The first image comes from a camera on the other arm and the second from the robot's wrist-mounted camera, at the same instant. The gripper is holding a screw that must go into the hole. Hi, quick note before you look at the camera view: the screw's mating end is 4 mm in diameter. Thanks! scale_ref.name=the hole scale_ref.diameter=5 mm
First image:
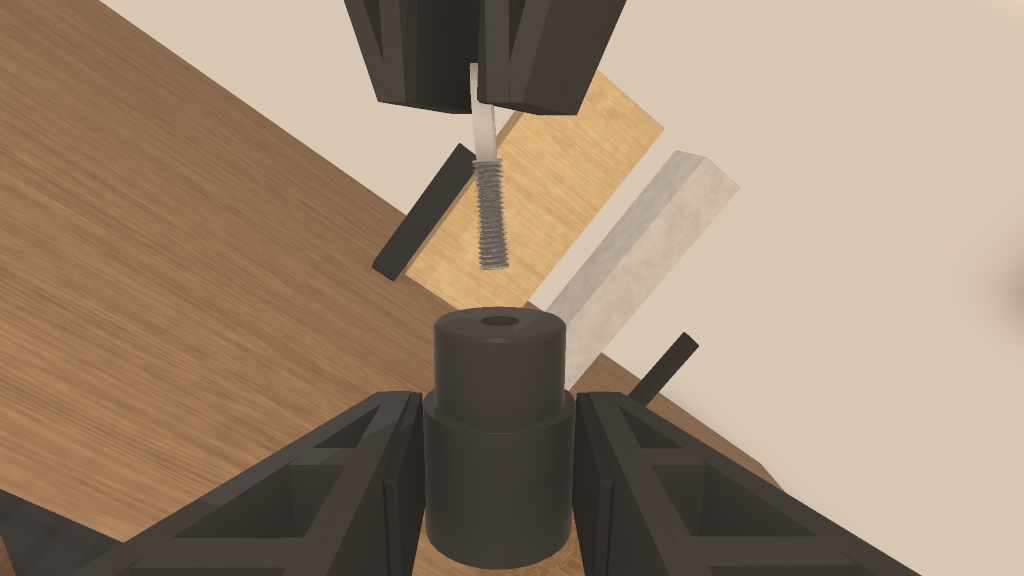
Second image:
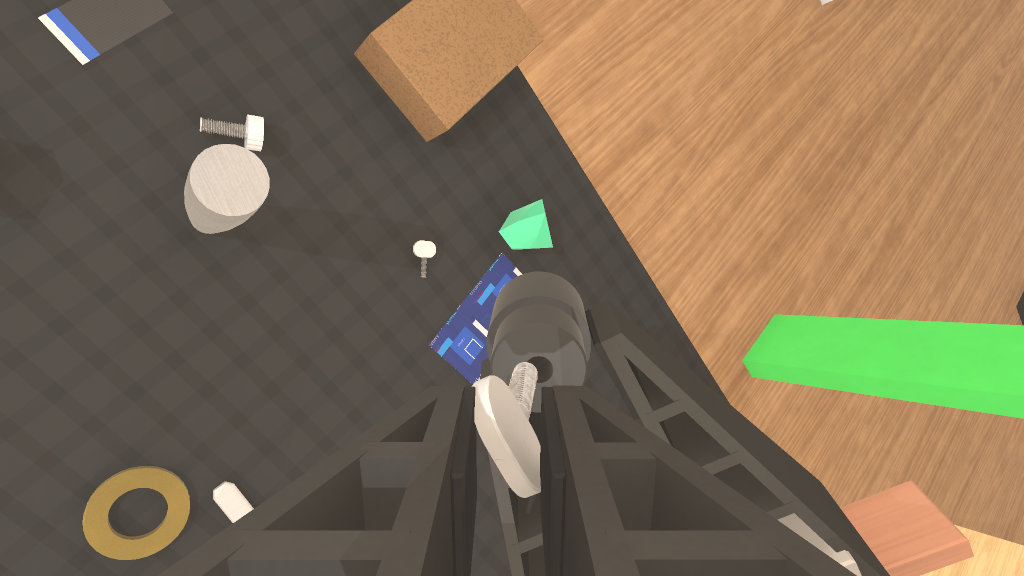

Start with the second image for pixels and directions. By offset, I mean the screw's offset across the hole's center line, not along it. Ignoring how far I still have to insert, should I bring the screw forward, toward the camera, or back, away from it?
I should bring it back.

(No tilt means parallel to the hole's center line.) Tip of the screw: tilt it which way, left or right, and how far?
4.7° to the left

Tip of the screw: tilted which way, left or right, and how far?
4.7° to the right

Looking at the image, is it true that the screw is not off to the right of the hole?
Yes
